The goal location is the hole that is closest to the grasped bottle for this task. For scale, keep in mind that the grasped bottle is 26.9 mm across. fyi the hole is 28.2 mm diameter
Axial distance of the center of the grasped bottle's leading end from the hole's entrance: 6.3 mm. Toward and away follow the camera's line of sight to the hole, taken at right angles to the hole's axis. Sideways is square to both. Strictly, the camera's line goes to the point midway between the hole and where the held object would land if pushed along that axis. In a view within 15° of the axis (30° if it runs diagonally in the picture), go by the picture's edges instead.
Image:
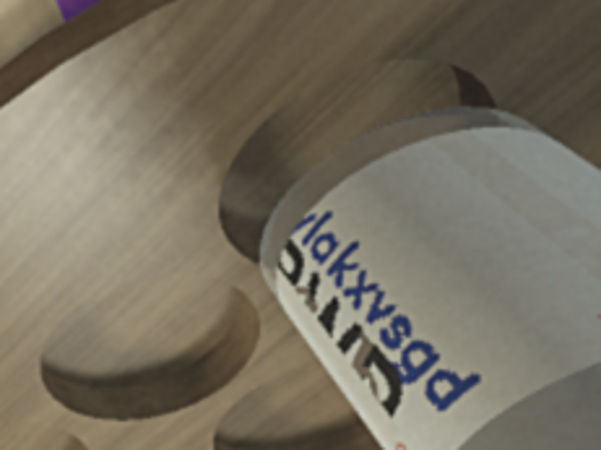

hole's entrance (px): (352, 175)
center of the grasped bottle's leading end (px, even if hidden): (387, 210)
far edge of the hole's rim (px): (414, 237)
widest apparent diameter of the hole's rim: 300 px
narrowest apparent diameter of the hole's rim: 181 px
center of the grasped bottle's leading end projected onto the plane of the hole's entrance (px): (354, 178)
